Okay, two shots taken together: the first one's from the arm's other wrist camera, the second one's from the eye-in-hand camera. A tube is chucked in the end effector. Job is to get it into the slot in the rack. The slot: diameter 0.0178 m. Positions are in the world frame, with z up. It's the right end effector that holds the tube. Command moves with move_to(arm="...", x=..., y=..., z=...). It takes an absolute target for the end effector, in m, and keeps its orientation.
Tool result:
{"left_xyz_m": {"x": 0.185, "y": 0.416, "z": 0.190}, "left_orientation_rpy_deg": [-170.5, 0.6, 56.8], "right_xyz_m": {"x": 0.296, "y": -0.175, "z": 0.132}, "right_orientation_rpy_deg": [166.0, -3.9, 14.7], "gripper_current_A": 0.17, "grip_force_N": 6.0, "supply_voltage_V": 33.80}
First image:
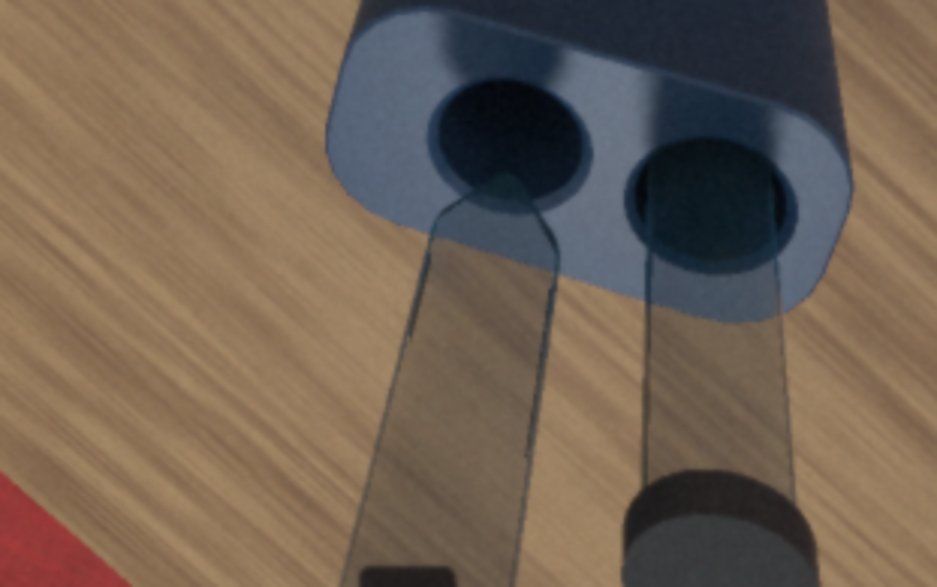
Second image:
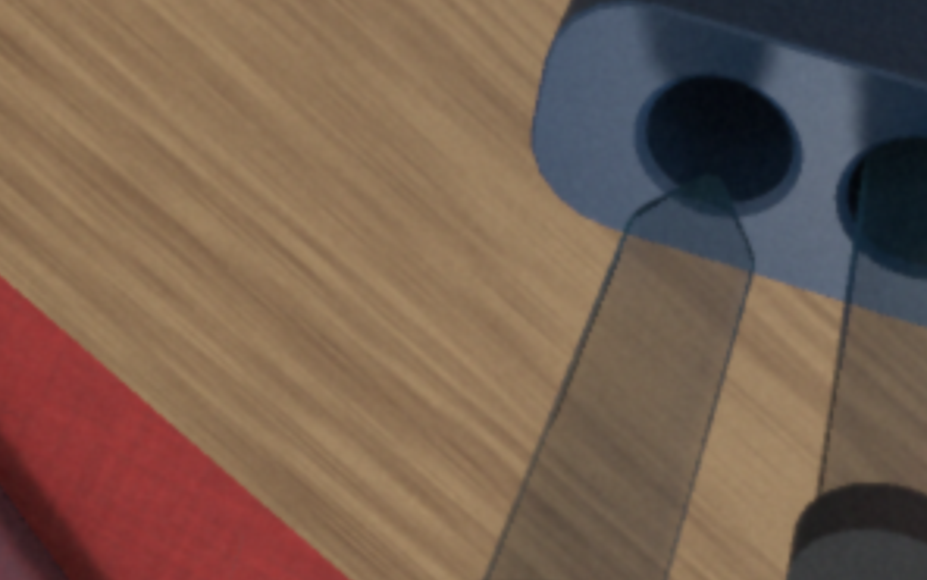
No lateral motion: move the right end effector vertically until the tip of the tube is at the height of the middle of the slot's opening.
move_to(arm="right", x=0.296, y=-0.175, z=0.124)
